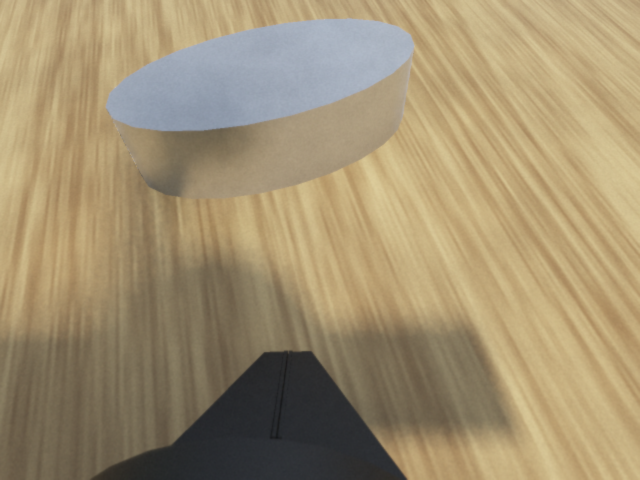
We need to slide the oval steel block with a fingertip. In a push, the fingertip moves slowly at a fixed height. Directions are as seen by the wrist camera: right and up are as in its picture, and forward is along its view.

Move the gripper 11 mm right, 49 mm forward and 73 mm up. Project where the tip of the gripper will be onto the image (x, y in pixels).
(328, 119)

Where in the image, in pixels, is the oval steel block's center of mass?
(272, 106)

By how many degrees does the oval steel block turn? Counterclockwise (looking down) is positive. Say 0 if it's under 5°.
24
